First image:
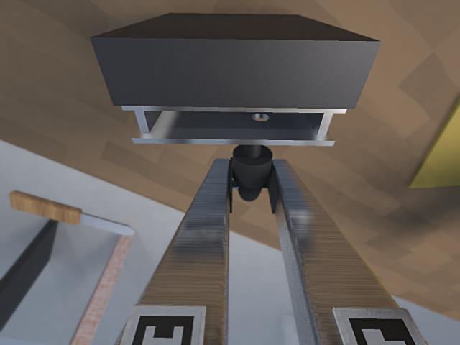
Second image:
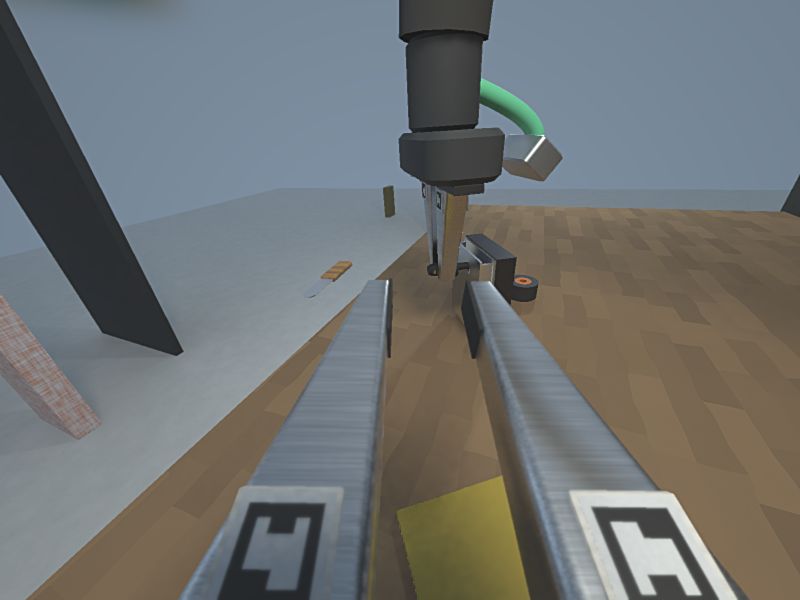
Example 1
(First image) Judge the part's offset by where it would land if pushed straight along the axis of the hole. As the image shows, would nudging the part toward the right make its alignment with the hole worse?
No

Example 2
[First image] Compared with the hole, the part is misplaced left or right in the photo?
Left

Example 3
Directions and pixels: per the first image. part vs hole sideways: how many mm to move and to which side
1.7 mm, right

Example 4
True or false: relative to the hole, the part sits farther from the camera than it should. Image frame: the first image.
False
